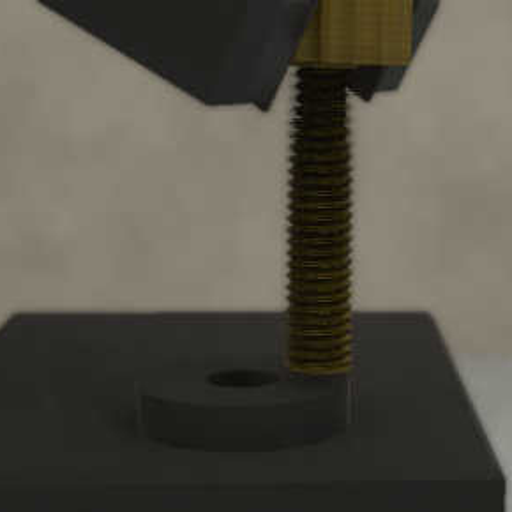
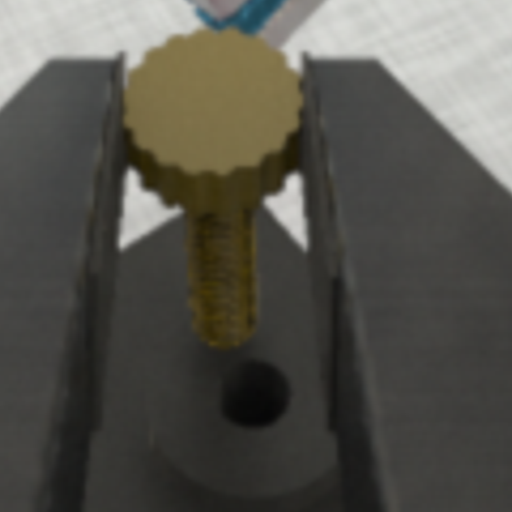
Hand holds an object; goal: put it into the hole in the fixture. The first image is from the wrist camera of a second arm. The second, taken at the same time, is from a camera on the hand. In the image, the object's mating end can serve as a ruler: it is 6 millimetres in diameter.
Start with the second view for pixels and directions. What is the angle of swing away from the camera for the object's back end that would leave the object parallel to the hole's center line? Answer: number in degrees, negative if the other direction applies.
-1.0

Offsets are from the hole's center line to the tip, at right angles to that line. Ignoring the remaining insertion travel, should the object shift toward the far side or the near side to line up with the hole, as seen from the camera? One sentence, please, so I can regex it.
It should shift toward the near side.

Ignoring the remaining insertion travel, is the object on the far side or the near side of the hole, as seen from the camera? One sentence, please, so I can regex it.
It is on the far side.
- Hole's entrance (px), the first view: (243, 378)
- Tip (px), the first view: (318, 367)
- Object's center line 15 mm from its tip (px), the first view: (320, 191)
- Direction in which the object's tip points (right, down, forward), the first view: [-0.05, 0.94, 0.33]
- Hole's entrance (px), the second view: (253, 393)
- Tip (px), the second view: (225, 319)
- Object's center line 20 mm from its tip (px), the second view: (217, 182)
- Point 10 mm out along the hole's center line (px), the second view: (253, 331)
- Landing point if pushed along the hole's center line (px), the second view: (225, 327)
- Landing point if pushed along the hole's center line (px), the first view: (318, 383)
